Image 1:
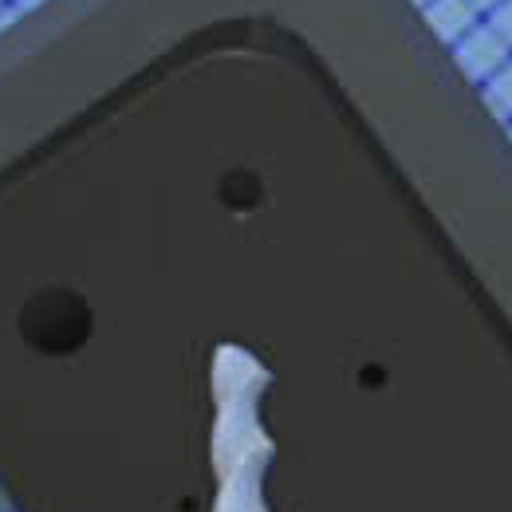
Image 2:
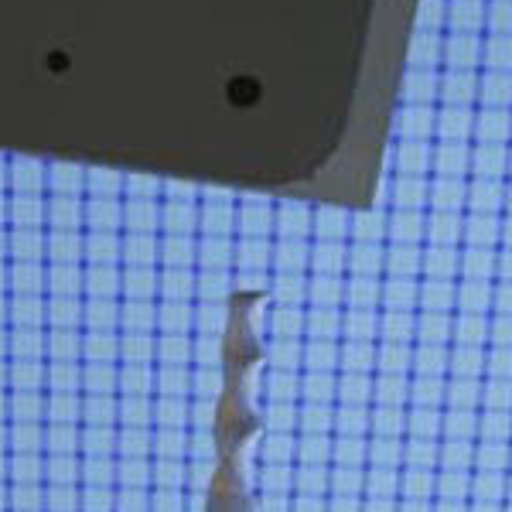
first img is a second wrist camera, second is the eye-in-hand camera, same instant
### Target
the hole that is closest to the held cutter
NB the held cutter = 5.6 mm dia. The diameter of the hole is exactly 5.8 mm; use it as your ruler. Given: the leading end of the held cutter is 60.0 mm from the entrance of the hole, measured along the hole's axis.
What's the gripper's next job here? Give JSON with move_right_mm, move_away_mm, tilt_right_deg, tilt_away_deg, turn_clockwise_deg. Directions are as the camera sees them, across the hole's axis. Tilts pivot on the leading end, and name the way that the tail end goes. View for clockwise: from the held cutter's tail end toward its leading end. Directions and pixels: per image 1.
{"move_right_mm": -2.1, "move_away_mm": 2.9, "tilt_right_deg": -3, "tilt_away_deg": -1, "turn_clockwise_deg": 0}
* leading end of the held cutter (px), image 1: (241, 365)
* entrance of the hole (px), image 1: (240, 192)
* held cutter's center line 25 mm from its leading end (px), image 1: (245, 496)
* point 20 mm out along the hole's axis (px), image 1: (233, 247)
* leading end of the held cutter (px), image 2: (248, 298)
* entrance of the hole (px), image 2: (243, 92)
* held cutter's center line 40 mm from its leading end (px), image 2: (231, 501)
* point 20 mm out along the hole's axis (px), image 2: (244, 142)
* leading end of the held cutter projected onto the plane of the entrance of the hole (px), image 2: (243, 112)
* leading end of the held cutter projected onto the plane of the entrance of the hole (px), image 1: (258, 173)
